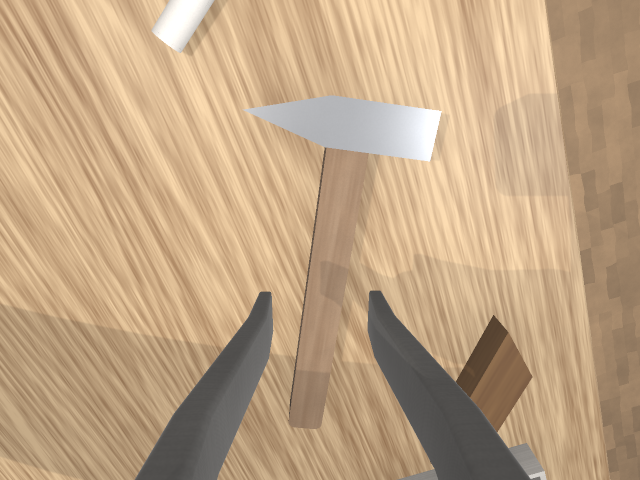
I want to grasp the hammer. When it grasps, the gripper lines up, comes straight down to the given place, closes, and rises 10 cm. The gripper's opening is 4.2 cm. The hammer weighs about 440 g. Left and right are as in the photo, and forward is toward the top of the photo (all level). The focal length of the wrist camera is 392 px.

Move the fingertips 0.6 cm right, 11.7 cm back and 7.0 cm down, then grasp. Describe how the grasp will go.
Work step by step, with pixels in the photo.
Open fingertips: (296, 408) and (355, 406)
Their height above the table: 1.0 cm
Way in: a finger hits the hammer at (288, 421).
Answer: A finger hits the hammer on the way in.
